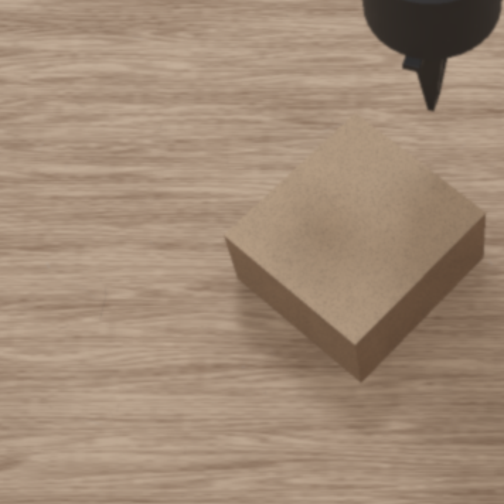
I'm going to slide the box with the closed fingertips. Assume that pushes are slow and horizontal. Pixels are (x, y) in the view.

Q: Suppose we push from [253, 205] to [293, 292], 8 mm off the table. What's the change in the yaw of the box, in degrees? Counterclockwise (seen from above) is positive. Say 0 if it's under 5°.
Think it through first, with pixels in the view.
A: In the view, it goes mostly down.
The center of mass is at [358, 246]. Projected to the push's height, it's at [360, 262].
The push's line passes left of the center of mass.
Pushing down, left of the center of mass, turns it counterclockwise.
Answer: 31
